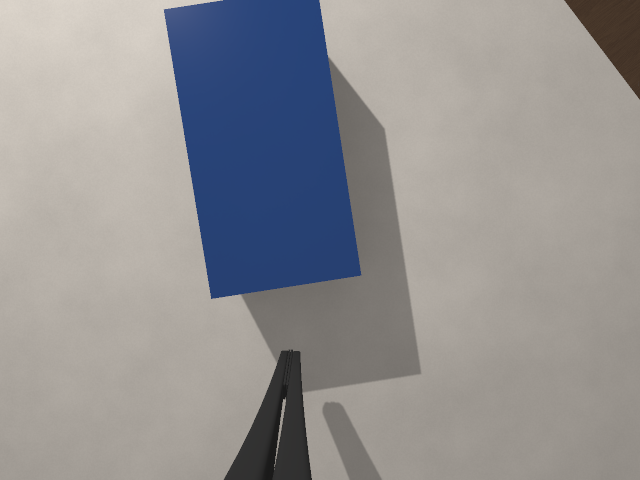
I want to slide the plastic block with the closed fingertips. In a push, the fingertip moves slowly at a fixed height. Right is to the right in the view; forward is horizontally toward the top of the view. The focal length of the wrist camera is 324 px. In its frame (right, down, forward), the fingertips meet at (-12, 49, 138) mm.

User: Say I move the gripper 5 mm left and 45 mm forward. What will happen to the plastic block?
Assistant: It slides along with almost no turn.

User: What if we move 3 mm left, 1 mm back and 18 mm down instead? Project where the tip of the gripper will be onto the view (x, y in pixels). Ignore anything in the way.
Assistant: (286, 343)

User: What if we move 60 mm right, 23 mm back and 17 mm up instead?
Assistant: (447, 435)

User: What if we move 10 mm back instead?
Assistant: (290, 380)
